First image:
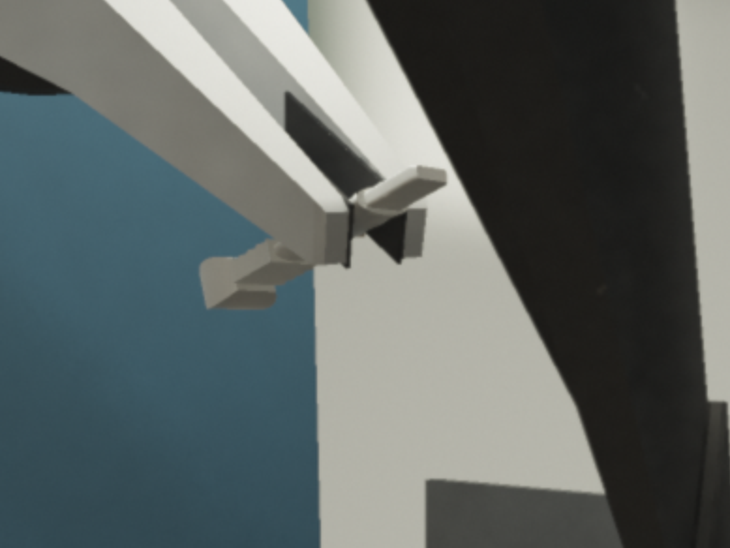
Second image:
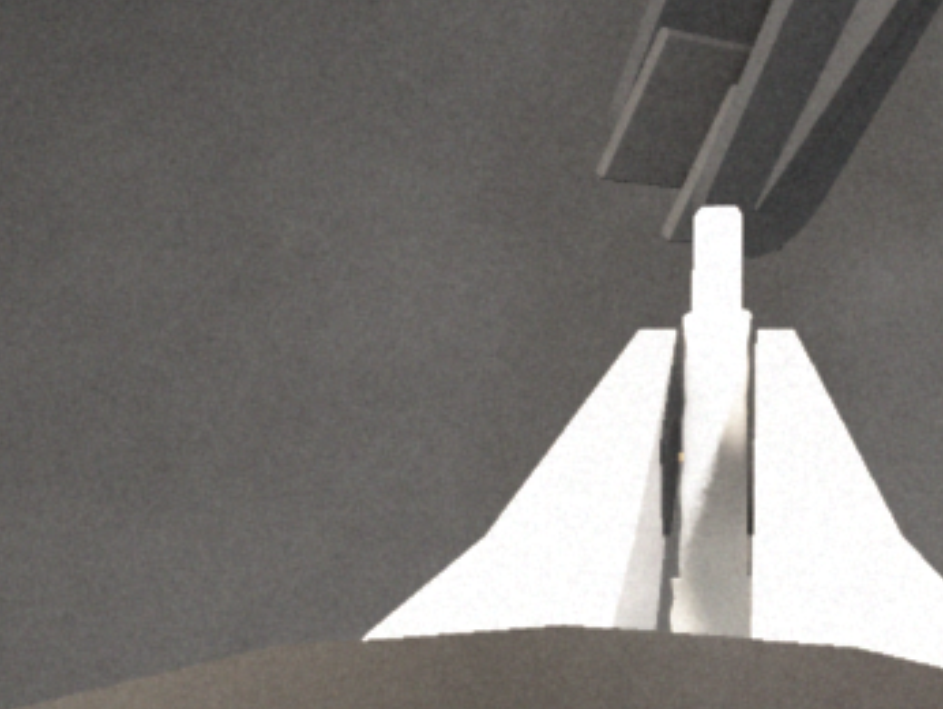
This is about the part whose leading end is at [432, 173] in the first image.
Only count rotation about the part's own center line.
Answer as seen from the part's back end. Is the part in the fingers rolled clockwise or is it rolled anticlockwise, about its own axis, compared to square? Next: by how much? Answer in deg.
Anticlockwise, 8 degrees

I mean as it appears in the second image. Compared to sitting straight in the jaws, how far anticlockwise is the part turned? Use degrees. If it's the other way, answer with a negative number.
8

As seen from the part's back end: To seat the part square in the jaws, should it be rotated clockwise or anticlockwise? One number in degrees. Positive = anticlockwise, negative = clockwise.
-8

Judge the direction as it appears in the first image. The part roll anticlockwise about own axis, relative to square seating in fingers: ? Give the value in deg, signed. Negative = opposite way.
-8
